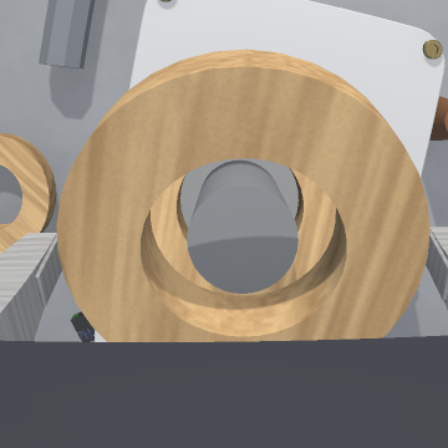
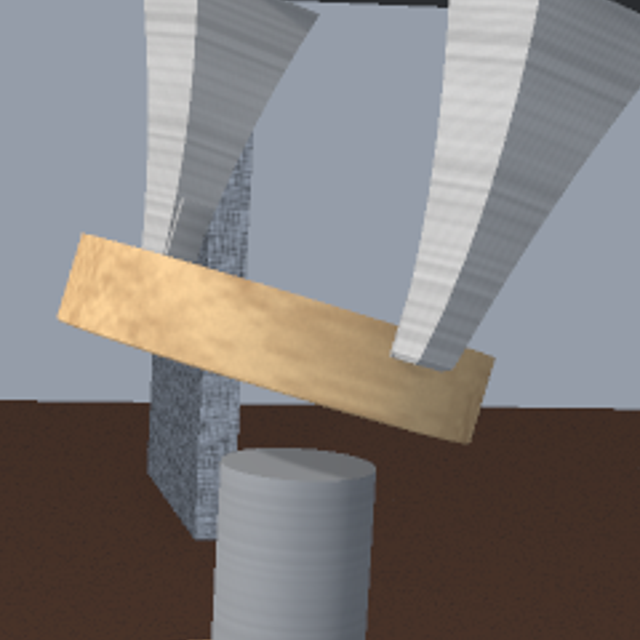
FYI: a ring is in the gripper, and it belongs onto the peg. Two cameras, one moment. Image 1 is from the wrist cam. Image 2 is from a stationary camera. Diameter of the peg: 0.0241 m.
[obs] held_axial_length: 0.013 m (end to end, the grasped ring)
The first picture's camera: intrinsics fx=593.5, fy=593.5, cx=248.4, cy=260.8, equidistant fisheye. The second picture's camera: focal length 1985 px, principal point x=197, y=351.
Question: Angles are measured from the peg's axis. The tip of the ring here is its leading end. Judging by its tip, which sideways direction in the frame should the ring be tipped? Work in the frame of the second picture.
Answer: Right
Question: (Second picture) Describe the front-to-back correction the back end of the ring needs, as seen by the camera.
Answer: Leaning toward the camera
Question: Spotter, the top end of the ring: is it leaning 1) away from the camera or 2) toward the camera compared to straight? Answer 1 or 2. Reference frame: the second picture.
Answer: 1
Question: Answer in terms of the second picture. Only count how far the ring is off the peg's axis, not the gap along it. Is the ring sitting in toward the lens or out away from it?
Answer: in
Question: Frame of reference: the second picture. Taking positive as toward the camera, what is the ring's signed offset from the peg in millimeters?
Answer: +4.2 mm
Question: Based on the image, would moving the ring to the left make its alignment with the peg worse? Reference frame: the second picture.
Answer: Yes
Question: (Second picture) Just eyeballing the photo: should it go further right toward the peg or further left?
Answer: It should go further right.
